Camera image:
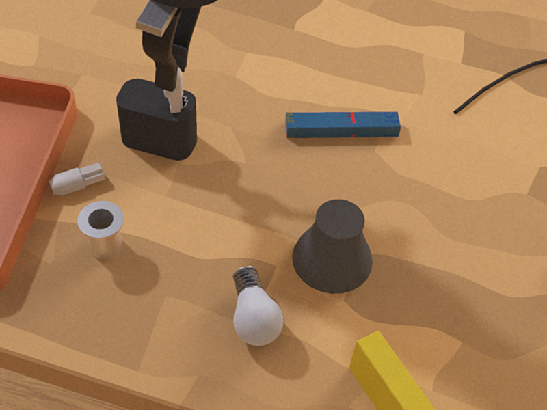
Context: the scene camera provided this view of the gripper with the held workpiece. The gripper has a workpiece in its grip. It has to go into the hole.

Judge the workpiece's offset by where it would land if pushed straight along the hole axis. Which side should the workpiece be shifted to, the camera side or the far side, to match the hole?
The far side, 6.2 mm.
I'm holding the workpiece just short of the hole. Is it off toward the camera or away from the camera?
It's off toward the camera.
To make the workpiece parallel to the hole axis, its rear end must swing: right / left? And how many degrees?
right, 0.6 deg
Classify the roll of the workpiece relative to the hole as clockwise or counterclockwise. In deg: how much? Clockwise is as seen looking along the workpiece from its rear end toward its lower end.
counterclockwise, 29.0 deg
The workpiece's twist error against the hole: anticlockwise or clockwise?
The twist error is anticlockwise.
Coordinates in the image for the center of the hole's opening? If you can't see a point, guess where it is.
(177, 102)
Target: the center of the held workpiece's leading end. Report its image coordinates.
(174, 106)
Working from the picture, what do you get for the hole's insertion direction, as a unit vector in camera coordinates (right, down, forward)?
[-0.05, 0.60, 0.80]
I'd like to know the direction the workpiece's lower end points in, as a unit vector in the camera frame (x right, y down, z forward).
[-0.04, 0.60, 0.80]
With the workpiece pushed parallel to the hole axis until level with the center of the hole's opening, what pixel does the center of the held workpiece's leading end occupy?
(174, 108)
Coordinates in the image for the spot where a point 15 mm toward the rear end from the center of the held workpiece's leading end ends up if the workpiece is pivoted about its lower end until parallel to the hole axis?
(173, 91)
